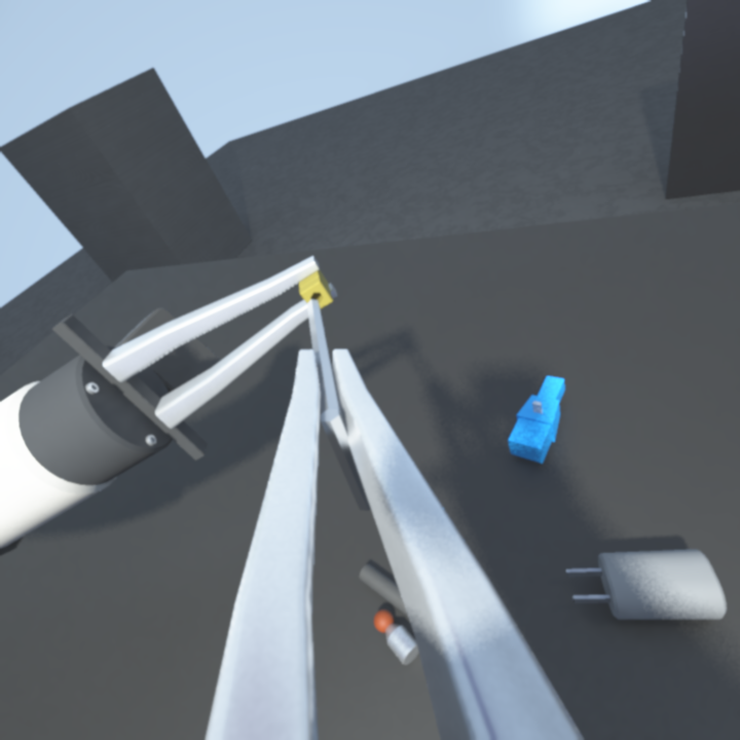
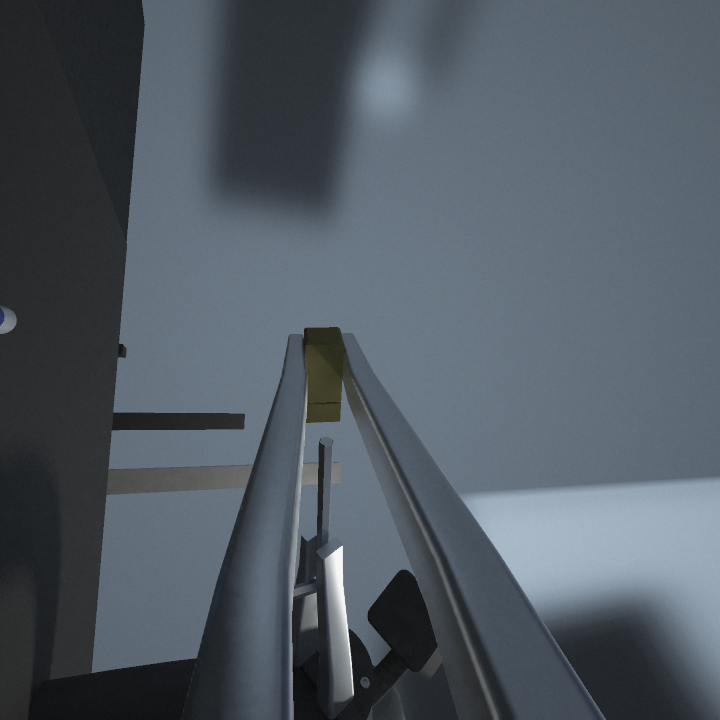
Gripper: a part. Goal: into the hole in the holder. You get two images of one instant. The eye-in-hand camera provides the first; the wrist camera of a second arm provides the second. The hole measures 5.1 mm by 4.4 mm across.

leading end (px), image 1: (313, 305)
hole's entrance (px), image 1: (316, 297)
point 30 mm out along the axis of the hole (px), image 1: (322, 327)
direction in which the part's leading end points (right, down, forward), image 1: [-0.13, -0.47, 0.87]
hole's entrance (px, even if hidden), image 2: (321, 413)
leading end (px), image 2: (326, 441)
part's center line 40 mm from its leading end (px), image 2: (323, 526)
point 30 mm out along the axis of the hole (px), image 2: (319, 484)
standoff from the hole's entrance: 10 mm
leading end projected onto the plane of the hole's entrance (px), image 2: (327, 415)
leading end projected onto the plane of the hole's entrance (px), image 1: (312, 296)
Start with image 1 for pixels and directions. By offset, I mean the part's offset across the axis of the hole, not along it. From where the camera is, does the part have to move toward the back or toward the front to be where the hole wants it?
back
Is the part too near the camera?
Yes
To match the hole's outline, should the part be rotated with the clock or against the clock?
against
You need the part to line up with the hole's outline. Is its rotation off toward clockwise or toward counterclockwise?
It's off toward clockwise.
